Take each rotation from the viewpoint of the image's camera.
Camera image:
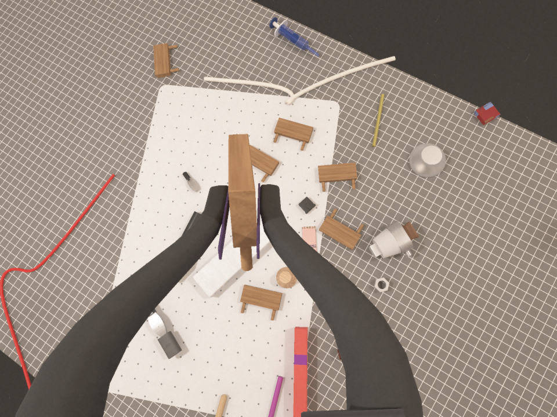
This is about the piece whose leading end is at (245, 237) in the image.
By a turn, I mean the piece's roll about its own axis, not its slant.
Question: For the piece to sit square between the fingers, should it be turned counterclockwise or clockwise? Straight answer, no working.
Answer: Clockwise
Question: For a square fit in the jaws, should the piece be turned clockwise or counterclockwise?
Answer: Clockwise
